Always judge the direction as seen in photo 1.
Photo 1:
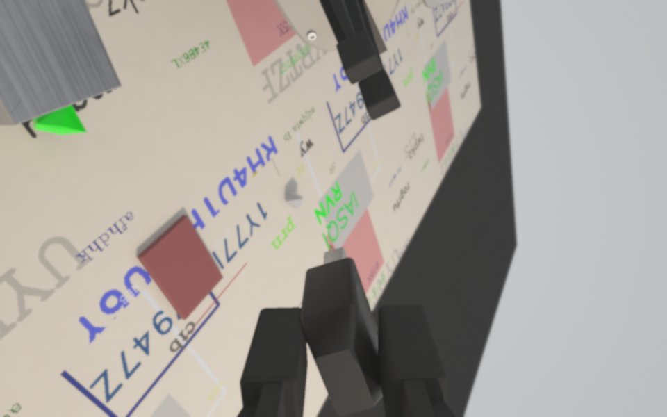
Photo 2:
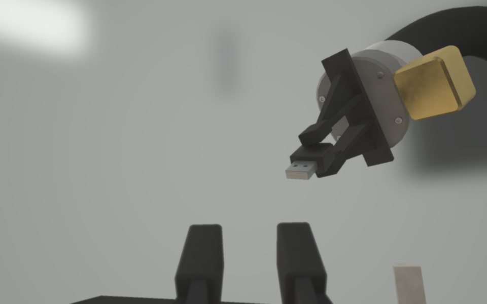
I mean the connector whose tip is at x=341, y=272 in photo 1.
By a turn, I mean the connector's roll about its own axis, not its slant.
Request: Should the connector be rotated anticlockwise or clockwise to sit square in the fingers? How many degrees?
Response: 16° clockwise
